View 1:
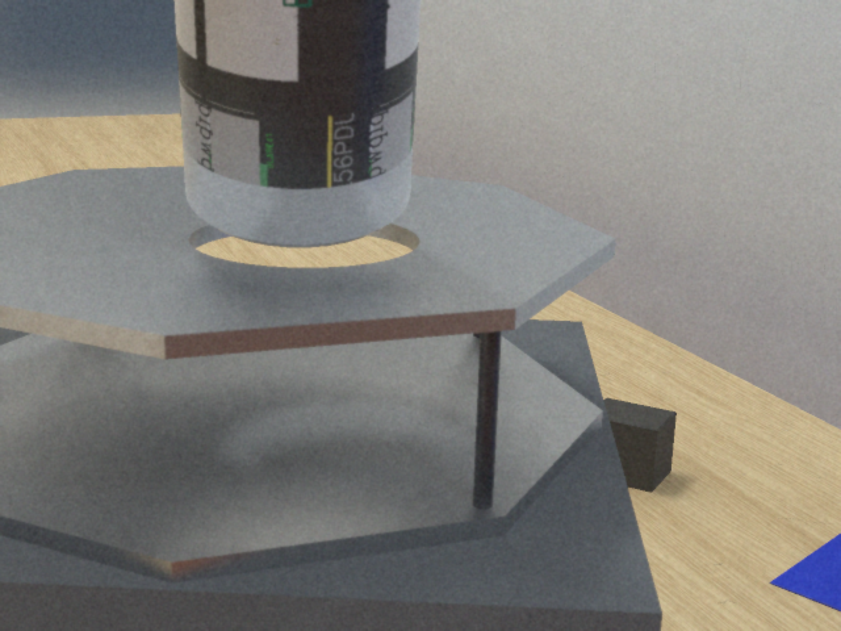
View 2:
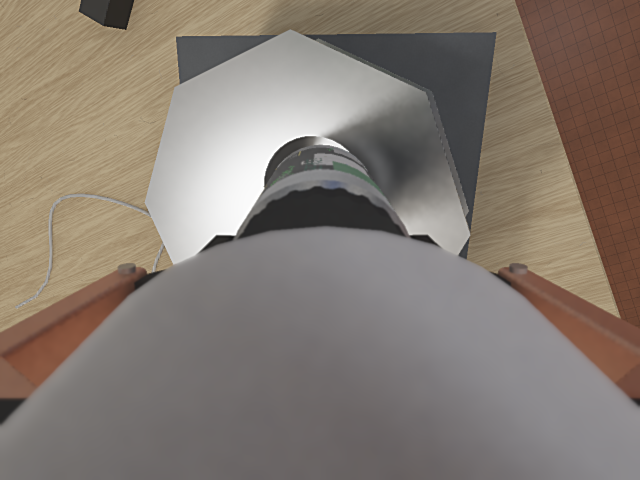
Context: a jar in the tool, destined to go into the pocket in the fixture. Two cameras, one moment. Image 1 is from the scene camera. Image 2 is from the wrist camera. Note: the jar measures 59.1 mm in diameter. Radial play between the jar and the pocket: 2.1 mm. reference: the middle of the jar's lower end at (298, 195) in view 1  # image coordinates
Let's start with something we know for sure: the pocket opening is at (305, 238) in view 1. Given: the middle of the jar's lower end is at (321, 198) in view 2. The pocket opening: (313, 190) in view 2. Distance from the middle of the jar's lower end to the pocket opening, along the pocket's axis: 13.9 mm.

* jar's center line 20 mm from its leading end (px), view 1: (298, 126)
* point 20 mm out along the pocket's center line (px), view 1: (305, 166)
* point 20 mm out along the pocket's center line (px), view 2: (302, 198)
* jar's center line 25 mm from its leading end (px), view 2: (321, 208)
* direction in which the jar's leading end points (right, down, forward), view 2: [0.00, -0.29, 0.96]
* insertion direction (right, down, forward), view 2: [0.28, -0.31, 0.91]
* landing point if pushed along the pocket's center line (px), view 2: (327, 192)
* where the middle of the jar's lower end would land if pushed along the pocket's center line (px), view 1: (298, 246)
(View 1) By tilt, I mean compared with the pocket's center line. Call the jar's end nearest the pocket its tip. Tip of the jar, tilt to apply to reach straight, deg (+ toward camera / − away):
17°
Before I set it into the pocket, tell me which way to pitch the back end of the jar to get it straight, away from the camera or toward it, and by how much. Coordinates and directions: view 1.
Away from the camera by 17°
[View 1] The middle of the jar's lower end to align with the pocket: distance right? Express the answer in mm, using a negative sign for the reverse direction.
2
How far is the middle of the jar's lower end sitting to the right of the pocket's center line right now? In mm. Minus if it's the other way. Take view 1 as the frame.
-2
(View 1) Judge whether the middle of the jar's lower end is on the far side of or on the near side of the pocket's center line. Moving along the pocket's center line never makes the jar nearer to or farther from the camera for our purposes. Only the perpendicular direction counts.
near side
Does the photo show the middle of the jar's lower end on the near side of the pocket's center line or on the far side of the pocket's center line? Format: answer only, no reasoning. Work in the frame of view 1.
near side
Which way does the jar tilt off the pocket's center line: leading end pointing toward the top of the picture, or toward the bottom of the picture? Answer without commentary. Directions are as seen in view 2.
down
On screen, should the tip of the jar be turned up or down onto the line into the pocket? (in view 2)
up
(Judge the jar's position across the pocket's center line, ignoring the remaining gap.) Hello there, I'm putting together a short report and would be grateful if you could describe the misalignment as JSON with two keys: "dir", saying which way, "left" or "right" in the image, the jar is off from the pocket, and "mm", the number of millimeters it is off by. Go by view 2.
{"dir": "right", "mm": 9}
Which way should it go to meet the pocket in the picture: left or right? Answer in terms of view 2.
Left
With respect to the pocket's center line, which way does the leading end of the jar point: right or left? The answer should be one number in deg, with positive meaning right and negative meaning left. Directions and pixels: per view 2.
-16
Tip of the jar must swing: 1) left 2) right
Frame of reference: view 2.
2
